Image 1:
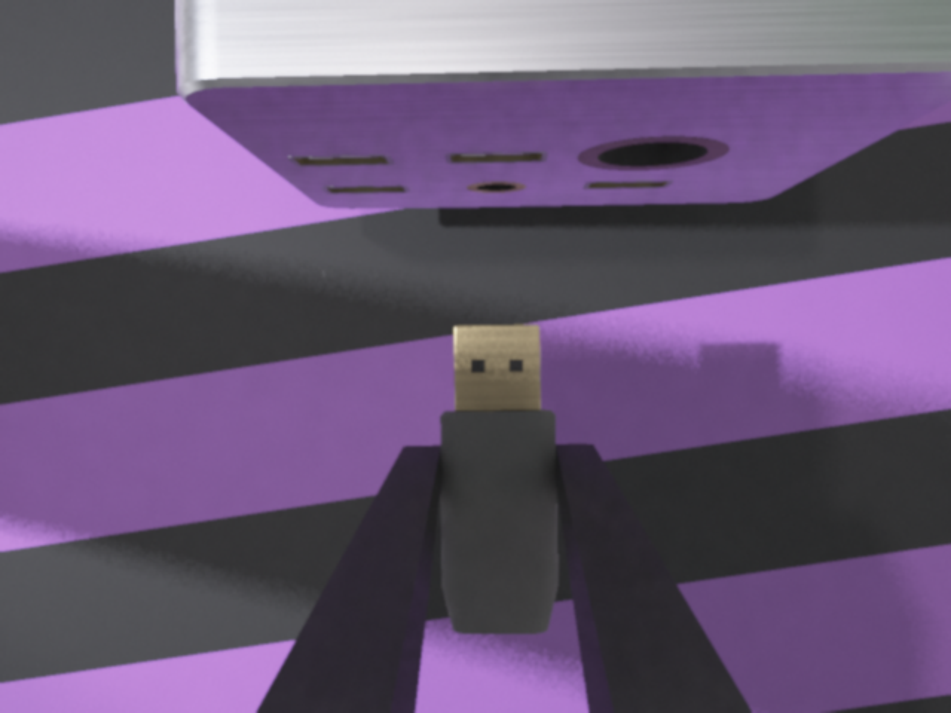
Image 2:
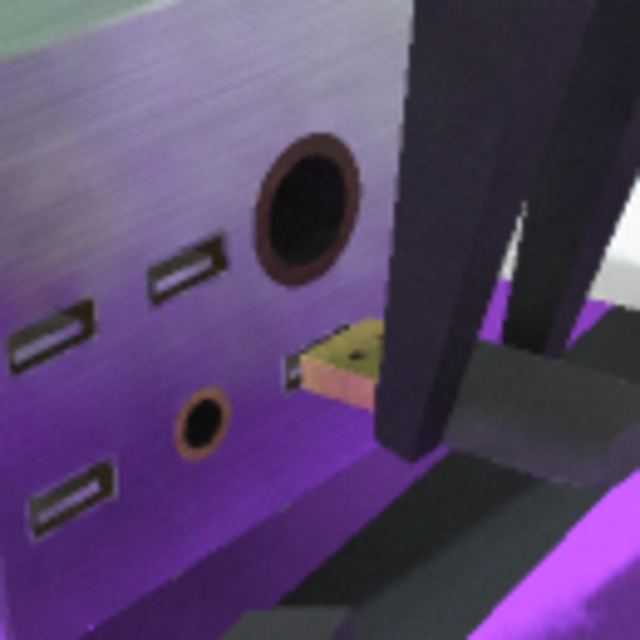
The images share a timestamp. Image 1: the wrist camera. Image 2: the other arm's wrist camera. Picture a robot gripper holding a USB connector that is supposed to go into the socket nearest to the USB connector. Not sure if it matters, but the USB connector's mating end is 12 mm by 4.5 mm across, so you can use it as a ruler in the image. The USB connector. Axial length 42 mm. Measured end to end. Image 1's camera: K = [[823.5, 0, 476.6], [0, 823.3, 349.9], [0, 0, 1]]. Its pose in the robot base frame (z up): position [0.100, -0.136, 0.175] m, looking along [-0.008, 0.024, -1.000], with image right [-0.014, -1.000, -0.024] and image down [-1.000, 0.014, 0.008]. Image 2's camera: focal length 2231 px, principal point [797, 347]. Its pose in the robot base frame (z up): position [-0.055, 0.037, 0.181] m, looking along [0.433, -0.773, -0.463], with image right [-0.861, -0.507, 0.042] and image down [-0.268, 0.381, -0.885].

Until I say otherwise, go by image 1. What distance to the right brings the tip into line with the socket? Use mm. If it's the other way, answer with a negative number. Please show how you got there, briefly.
Tip at [496, 326], socket at [496, 157]
Gap along the axis ≈ 22.9 mm
Pushed straight in, it lands at [494, 164]
Its miss has a component of 1.9 px to the left
Scale that way ≈ 7.19 px/mm
Offset = 1.9 / 7.19 = 0.3 mm
Answer: 0.3
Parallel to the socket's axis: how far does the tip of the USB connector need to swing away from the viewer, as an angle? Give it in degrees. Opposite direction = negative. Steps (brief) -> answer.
Tip at [496, 326]
30 mm back along its center line: [499, 538]
If it were straight, that would be at [499, 537]
The difference has a component of 2.0 px toward the viewer
At about 1.67 px/mm, that's 2.0 / 1.67 = 1.2 mm
Its rear end leans asin(1.2 / 30) = 2° that way, so its tip points away from the viewer
Answer: -2
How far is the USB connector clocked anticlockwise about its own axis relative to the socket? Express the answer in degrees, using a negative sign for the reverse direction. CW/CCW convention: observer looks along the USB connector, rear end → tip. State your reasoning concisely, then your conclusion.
Across its tip, its midline runs from [454, 326] to [539, 325]
Matched to the socket, that would run from [454, 326] to [539, 325]
So it's rolled about 0°
Answer: 0
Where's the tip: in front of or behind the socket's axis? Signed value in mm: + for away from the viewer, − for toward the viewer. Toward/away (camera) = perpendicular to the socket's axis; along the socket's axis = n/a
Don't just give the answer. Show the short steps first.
Image 1: tip at [496, 326], socket at [496, 157]
Image 2: tip at [336, 352], socket at [188, 269]
Let g be the gap along the axis, d the offset away from image 1's camera, and s the offset to the right in image 1
s ≈ -0.3 mm
In image 1 it looks 23.2 mm out along the axis: 0.98 g + 0.22 d = 23.2
In image 2 it looks 3.5 mm across the axis (down is positive): 0.82 d - 0.57 s = 3.5
Solving: g = 22.8 mm, d = 4.1 mm
Answer: 4.1
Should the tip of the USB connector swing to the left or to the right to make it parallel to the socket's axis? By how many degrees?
0 degrees
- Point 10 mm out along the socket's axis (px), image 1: [497, 231]
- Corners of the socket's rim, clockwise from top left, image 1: [449, 154], [542, 152], [540, 161], [451, 162]
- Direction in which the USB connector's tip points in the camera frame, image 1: [-0.01, -1.00, 0.03]
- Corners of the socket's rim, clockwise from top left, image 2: [147, 269], [223, 232], [226, 269], [151, 307]
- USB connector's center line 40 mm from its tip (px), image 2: [621, 439]
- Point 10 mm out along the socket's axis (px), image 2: [251, 291]
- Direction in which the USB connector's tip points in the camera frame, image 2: [-0.86, -0.23, 0.45]
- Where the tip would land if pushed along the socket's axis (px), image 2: [189, 301]
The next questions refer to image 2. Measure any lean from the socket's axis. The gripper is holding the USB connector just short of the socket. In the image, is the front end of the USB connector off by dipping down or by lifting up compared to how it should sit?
down
